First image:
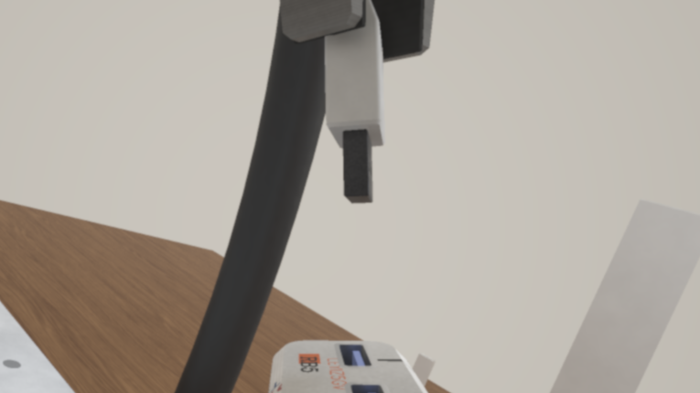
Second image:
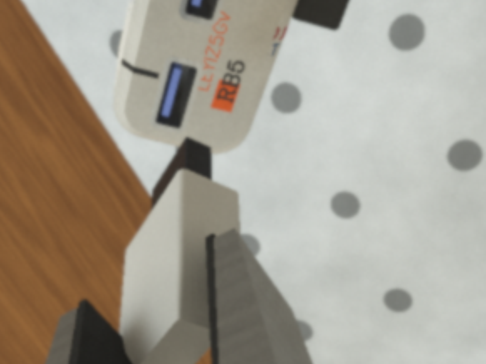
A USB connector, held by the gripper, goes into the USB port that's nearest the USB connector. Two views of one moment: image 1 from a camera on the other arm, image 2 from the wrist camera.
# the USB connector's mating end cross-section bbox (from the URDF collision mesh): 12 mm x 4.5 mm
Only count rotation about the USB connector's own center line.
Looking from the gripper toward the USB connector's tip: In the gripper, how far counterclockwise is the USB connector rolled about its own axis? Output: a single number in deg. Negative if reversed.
30
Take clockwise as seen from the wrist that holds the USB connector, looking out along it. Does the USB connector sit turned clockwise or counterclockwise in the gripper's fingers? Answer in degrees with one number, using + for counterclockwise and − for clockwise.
30
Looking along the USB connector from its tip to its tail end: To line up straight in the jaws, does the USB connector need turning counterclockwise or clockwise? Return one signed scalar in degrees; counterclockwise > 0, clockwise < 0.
30
